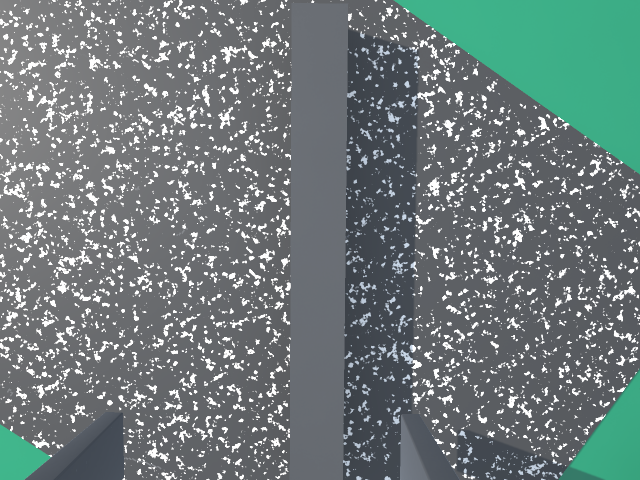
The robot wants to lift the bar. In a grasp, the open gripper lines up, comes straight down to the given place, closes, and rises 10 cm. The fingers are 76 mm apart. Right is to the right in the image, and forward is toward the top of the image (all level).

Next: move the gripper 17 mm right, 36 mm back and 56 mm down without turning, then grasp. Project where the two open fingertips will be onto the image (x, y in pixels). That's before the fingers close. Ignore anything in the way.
(228, 459) and (414, 460)

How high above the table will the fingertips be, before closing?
26 mm

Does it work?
No.
